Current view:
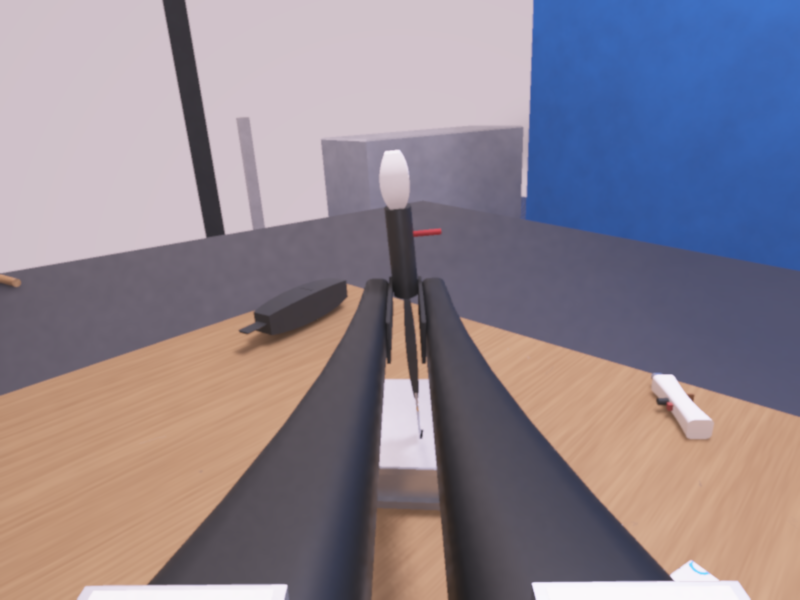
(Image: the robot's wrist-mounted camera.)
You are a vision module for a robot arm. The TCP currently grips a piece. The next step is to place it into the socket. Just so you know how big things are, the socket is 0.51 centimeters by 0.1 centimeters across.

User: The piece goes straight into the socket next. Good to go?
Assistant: Not yet. Tilt the piece's top 2.7° to the right, pivoting on its leading end. Roll it 5.7° clockwise, as seen from its top. Move the piece 1.7 mm further from the camera. Then slide it straight in.

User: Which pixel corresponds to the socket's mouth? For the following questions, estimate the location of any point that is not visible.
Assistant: (421, 434)

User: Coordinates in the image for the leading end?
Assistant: (419, 429)

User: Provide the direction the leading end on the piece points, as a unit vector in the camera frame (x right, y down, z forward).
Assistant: [0.10, 0.93, 0.36]

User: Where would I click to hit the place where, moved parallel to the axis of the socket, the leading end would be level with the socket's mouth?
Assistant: (419, 437)
